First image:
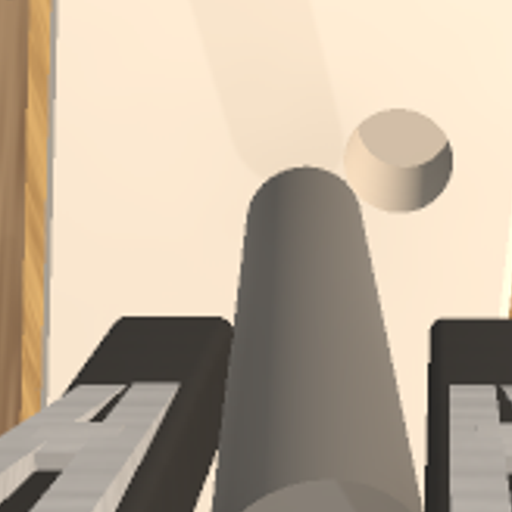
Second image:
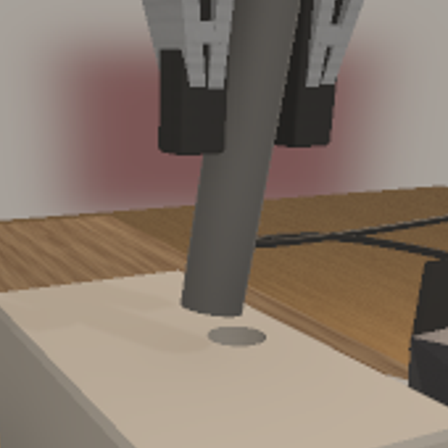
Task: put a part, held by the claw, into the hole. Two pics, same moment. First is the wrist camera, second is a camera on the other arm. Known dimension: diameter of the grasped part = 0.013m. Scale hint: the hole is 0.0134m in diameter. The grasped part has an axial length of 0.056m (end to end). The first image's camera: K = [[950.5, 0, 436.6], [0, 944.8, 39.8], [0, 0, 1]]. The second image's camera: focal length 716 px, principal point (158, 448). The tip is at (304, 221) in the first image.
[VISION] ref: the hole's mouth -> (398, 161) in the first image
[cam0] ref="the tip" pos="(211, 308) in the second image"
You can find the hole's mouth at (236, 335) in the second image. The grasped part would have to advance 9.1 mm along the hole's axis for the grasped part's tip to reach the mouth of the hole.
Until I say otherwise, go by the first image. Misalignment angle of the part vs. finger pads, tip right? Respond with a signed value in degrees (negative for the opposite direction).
-9

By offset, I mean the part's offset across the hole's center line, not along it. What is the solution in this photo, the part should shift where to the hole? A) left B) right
B

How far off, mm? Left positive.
8.8 mm

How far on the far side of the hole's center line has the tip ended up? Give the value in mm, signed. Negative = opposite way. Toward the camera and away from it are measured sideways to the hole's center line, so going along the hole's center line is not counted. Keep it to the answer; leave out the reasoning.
6.8

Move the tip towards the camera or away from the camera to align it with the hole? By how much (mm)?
6.8 mm towards

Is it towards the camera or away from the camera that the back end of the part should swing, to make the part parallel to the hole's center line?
Away

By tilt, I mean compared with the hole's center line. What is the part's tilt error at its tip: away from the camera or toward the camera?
The tip is off by 3° away from the camera.

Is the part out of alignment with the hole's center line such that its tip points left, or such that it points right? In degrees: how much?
9 degrees left

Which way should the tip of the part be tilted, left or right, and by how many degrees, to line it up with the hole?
Right, 9 degrees
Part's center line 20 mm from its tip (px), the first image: (307, 298)
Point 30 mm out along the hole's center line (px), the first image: (383, 262)
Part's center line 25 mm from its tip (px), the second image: (232, 181)
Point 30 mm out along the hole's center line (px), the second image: (244, 196)
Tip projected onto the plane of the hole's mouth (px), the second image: (209, 350)
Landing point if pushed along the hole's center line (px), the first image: (315, 193)

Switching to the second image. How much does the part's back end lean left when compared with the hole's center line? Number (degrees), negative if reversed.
-7

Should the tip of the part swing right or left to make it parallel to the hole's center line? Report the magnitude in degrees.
7 degrees right

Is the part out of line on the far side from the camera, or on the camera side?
On the camera side, 9.6 mm.
